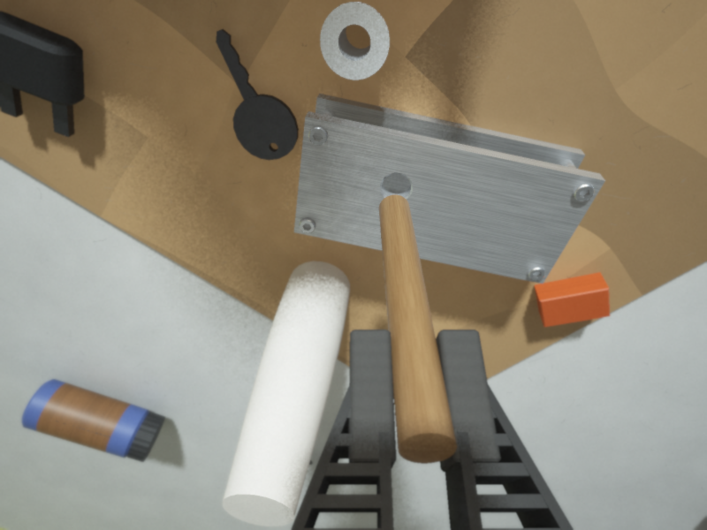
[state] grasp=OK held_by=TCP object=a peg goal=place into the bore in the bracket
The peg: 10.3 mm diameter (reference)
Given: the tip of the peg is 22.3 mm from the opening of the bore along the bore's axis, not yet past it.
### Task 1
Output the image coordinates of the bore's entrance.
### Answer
[396, 187]
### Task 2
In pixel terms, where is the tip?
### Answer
[394, 208]
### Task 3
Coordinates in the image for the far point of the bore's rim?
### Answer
[395, 200]
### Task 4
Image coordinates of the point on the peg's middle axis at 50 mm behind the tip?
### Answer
[408, 313]
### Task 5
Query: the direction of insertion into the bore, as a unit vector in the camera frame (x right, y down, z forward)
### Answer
[0.11, -0.61, 0.79]
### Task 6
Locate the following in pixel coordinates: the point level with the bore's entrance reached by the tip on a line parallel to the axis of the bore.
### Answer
[396, 178]
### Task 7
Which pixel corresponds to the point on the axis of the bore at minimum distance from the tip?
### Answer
[394, 218]
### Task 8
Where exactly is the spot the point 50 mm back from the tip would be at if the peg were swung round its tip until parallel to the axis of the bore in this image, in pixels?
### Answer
[386, 313]
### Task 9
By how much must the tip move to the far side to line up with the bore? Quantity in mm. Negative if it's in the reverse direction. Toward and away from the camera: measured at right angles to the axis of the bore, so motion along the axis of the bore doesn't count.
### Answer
4.0
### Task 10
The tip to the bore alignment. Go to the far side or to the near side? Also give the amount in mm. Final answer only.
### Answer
far side, 4.0 mm
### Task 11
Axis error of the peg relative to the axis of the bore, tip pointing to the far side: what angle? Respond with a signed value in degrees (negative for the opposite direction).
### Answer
0
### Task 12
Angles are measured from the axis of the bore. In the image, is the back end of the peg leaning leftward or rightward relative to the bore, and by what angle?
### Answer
Rightward, 6°
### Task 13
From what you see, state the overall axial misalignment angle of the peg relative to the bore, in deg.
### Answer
6°
